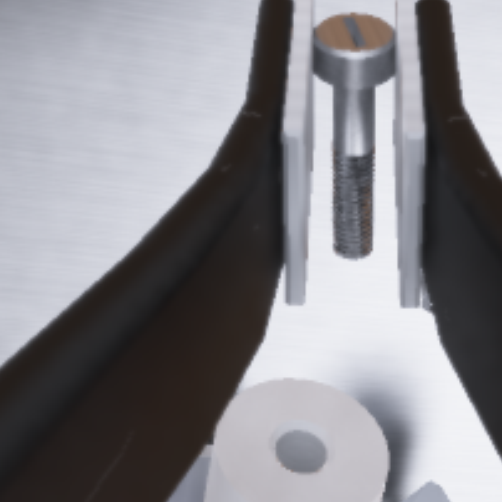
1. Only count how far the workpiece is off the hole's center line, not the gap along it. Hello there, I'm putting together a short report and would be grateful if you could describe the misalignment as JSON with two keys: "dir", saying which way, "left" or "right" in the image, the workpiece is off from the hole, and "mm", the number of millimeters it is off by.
{"dir": "right", "mm": 1}
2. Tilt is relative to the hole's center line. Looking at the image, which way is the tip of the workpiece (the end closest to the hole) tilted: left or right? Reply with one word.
right
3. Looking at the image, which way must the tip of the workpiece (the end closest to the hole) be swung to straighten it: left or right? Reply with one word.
left
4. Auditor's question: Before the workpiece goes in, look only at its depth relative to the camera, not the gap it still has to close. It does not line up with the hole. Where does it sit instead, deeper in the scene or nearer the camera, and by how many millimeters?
Deeper in the scene, 2 mm
